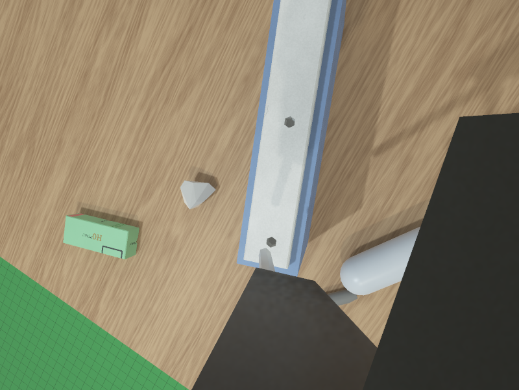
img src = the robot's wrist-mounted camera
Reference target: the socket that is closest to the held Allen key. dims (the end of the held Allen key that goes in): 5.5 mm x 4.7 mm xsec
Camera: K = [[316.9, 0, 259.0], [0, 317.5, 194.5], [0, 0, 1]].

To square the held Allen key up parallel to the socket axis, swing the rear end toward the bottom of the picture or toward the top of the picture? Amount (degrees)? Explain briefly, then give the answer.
Leading end at [264, 253]
20 mm back along its center line: [266, 264]
If it were straight, that would be at [253, 267]
The difference has a component of 2.8 px toward the top of the picture
At about 2.61 px/mm, that's 2.8 / 2.61 = 1.1 mm
Its rear end leans asin(1.1 / 20) = 3° that way, so its leading end points toward the bottom of the picture
Final answer: 3° down
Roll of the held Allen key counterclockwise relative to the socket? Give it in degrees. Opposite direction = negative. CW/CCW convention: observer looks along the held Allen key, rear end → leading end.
-5
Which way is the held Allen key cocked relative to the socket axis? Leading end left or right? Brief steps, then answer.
Leading end at [264, 253]
20 mm back along its center line: [266, 264]
If it were straight, that would be at [253, 267]
The difference has a component of 12.1 px right
At about 2.6 px/mm, that's 12.1 / 2.6 = 4.7 mm
Its rear end leans asin(4.7 / 20) = 14° that way, so its leading end points left
Final answer: left
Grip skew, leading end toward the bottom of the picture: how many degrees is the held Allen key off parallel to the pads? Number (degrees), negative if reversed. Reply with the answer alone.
10
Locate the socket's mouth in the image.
[271, 242]
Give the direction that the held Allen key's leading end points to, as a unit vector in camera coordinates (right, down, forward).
[-0.01, -0.03, 1.00]
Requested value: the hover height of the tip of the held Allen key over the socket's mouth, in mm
26.9
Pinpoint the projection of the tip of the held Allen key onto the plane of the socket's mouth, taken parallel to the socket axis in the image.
[275, 240]
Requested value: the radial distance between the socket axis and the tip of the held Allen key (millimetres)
2.3
